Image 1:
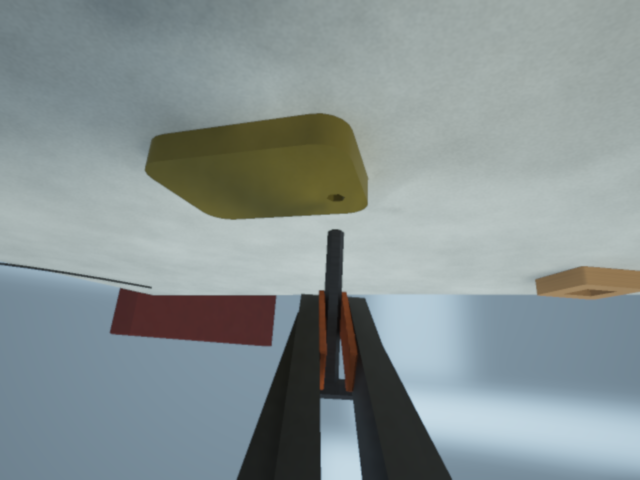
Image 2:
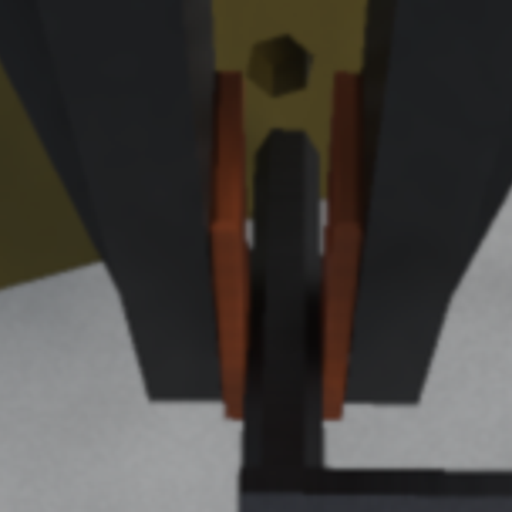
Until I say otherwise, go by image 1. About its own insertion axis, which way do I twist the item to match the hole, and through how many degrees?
Counterclockwise, through 18.5 degrees.
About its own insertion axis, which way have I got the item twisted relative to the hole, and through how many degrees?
Clockwise, through 18.5 degrees.
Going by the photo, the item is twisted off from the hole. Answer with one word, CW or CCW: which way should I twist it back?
CCW
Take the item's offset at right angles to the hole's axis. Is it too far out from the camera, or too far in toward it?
Too far out from the camera, 2.5 mm.
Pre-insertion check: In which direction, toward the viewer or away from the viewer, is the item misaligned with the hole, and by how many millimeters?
Away from the viewer, 2.5 mm
